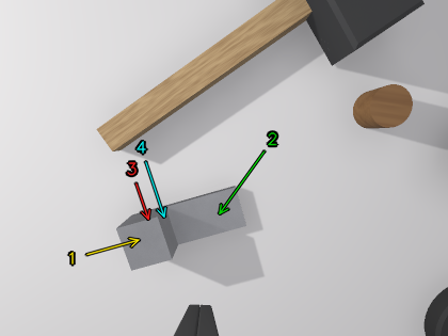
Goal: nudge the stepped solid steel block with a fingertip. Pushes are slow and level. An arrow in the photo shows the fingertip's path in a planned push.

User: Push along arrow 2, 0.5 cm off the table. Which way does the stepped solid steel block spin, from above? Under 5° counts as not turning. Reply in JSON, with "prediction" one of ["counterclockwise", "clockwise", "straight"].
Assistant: {"prediction": "clockwise"}
